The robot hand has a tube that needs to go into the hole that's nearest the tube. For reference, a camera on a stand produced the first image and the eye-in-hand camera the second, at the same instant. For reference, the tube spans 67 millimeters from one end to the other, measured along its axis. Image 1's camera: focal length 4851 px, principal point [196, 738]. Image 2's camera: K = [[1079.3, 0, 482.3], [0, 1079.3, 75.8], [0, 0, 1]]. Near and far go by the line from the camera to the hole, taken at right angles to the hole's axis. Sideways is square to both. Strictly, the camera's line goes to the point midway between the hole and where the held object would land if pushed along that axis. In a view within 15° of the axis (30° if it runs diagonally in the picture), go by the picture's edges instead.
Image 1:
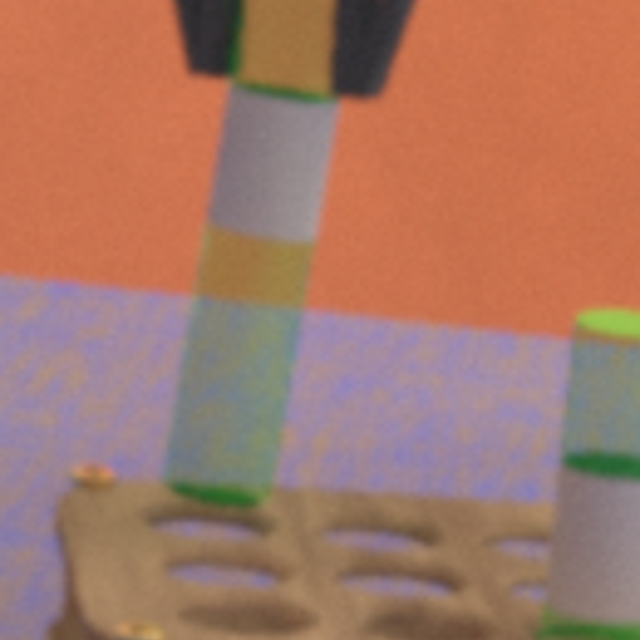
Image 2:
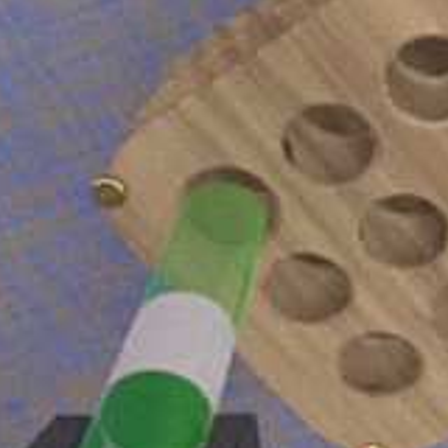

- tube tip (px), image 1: [214, 495]
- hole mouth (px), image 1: [208, 520]
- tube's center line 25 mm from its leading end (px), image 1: [249, 296]
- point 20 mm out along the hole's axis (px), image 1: [222, 361]
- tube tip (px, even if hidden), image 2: [224, 215]
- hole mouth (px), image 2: [229, 211]
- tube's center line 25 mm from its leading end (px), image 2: [195, 300]
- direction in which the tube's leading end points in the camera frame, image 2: [-0.06, -0.36, 0.93]
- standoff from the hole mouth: 3 mm
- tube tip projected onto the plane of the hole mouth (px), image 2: [228, 205]
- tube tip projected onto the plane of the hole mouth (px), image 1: [212, 518]
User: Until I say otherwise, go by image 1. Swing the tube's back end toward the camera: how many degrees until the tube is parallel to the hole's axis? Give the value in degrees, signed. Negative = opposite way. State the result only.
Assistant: 3
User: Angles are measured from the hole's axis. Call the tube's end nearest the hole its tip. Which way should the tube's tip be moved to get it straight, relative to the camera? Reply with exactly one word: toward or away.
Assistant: away
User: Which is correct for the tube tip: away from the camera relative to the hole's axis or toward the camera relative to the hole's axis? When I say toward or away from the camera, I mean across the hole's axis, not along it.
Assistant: away
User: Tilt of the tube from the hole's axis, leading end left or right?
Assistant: left
